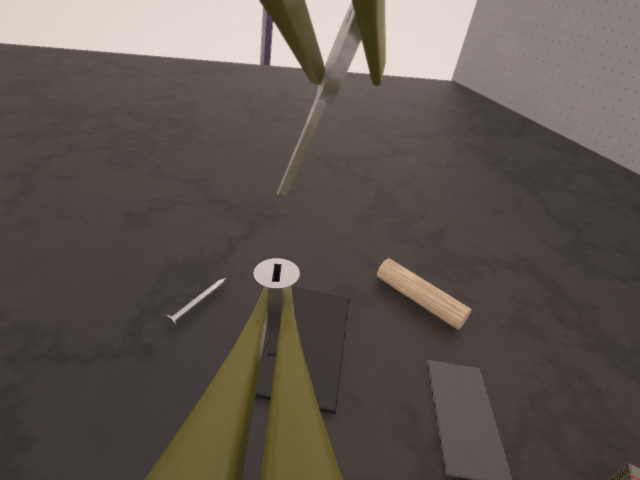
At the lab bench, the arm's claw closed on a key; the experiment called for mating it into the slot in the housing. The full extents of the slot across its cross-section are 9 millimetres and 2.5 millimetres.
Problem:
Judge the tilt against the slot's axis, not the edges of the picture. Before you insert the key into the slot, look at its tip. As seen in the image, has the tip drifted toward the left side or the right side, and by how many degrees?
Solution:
The left side, 18 degrees
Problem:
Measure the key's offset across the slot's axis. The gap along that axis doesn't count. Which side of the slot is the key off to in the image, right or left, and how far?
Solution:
Right, 0.6 mm
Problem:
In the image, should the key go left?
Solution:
Yes
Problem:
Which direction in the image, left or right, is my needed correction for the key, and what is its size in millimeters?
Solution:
Left, 0.6 mm
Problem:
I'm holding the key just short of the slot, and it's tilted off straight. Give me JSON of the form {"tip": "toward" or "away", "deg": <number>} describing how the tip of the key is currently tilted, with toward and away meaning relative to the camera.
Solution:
{"tip": "away", "deg": 5}
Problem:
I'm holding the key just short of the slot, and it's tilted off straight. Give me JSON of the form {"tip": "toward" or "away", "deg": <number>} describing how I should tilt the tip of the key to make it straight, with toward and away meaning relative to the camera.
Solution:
{"tip": "toward", "deg": 5}
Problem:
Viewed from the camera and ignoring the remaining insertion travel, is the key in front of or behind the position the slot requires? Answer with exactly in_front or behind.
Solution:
behind
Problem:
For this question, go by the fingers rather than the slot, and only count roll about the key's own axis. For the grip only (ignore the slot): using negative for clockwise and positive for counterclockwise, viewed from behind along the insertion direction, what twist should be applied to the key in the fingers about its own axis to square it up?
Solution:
-21°
